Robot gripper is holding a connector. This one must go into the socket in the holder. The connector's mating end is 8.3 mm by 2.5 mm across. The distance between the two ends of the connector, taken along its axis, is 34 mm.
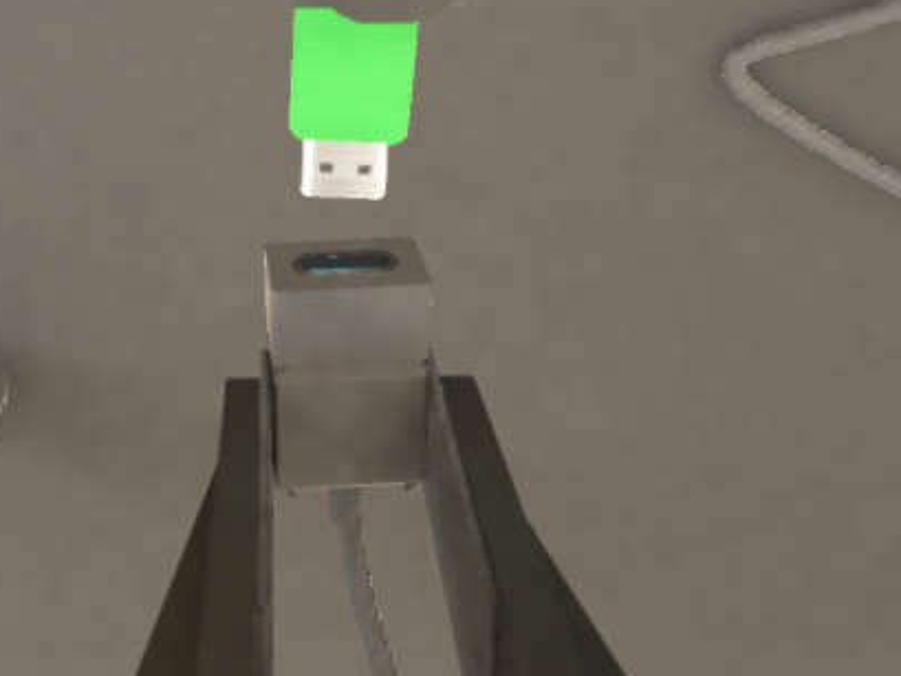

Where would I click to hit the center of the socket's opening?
[345, 263]
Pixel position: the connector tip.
[342, 193]
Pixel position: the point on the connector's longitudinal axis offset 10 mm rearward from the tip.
[349, 99]
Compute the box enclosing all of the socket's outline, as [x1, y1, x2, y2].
[300, 254, 390, 272]
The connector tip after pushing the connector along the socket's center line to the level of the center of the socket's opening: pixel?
[342, 242]
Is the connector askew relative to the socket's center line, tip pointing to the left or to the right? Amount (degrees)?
3.7° left
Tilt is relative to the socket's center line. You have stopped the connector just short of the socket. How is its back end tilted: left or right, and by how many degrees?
Right, 3.7°
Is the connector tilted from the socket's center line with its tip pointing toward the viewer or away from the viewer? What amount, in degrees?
1.8° away
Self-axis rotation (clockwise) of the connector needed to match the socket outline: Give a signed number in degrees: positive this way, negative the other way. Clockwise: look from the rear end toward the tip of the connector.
-4.5
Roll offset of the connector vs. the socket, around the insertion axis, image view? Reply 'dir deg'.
cw 4.5
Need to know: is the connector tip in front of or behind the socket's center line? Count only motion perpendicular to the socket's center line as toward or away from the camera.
behind
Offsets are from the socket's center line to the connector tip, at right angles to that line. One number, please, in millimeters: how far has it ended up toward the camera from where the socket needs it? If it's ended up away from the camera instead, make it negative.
-4 mm
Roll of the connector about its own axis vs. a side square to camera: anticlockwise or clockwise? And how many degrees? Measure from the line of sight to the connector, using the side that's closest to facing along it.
5.5° anticlockwise
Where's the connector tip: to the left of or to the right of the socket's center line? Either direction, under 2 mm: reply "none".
none
